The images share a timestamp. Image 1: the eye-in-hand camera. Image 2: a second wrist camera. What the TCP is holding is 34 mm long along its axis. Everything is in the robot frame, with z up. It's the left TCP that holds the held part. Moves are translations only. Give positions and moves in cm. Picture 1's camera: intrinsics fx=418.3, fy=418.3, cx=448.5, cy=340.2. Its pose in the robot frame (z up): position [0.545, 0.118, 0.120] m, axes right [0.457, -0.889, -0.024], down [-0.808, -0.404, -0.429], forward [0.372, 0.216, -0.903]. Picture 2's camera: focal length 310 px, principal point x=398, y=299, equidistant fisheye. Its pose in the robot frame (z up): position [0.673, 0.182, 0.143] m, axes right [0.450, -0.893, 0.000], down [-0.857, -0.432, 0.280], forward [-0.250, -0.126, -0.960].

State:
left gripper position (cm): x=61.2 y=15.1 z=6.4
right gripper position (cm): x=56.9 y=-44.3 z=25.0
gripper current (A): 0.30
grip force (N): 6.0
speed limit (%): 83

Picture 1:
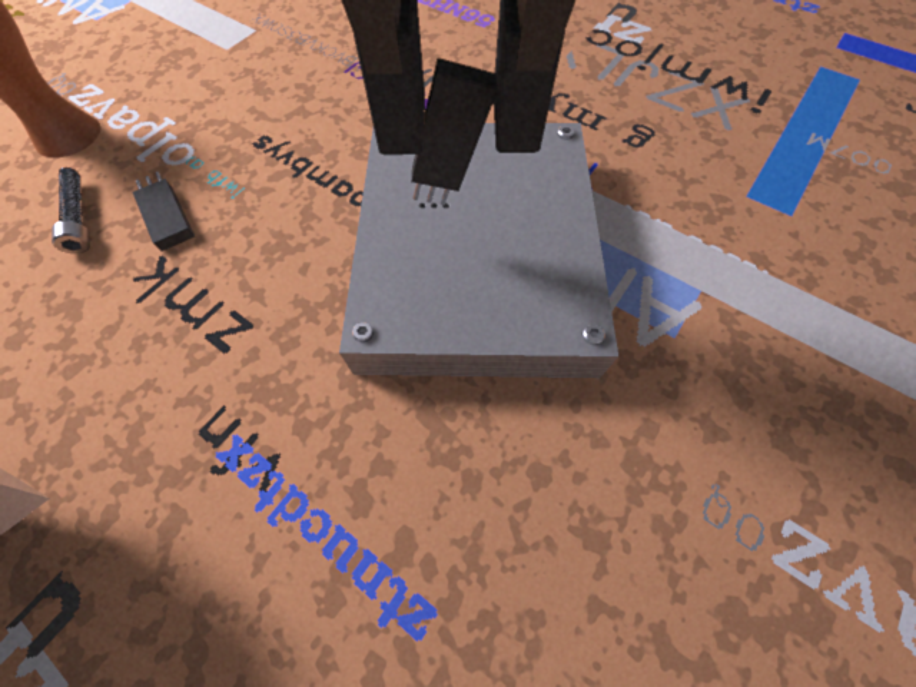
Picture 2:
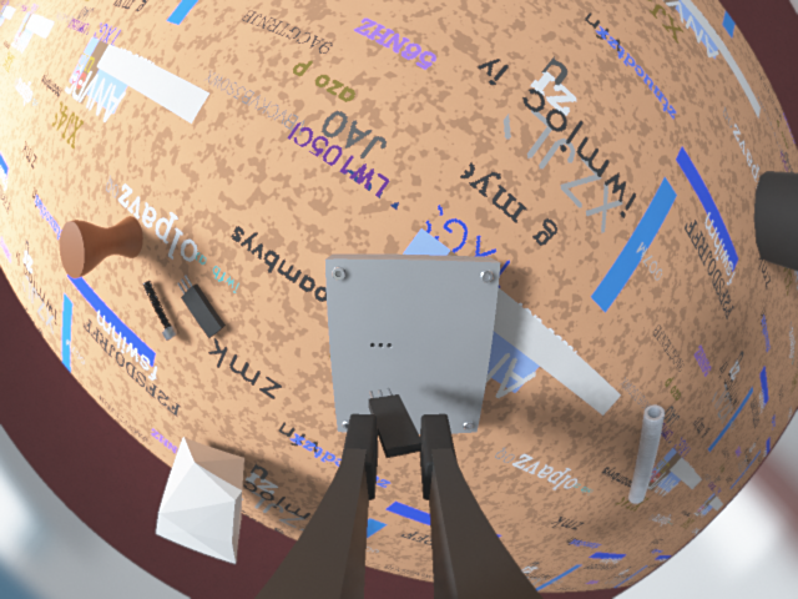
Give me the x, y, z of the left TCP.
x=61.2 y=15.1 z=6.4
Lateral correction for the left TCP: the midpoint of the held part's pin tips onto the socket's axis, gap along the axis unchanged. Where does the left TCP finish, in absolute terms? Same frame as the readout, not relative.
x=62.3 y=15.6 z=6.4
